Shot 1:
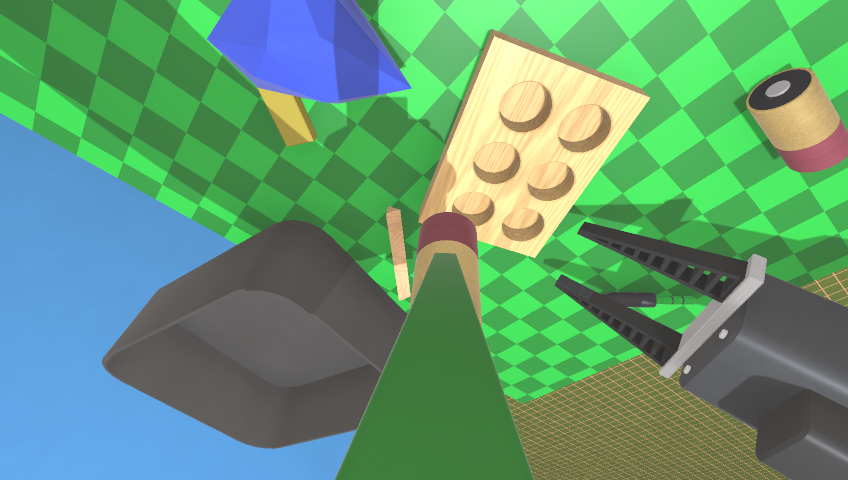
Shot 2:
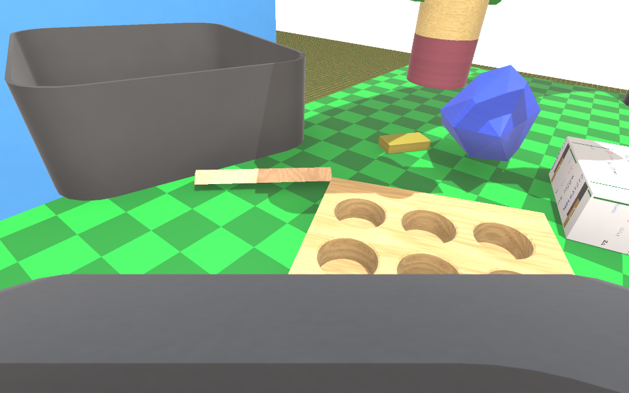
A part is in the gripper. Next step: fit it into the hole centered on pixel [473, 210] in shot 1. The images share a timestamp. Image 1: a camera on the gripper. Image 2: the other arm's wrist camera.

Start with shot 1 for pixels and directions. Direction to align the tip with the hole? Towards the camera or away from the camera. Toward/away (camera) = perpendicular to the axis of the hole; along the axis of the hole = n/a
Away

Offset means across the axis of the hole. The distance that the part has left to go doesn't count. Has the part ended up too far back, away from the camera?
No

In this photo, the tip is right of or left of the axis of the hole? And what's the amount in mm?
13 mm left

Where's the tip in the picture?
(447, 234)

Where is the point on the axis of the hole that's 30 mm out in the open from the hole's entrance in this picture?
(474, 241)

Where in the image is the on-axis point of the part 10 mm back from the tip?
(447, 249)

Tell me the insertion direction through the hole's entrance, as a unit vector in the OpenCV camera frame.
[0.07, -0.64, 0.76]

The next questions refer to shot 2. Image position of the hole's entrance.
(360, 211)

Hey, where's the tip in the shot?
(435, 81)

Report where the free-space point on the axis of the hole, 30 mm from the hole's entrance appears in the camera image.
(367, 159)

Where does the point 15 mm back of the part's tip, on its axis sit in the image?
(443, 46)

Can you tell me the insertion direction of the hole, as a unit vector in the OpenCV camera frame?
[-0.04, 0.83, 0.56]

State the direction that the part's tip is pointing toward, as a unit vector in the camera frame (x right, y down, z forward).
[-0.04, 0.83, 0.55]

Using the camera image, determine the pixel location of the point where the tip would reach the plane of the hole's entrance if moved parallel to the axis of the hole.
(409, 194)

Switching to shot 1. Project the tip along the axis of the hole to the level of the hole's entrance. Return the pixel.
(450, 166)
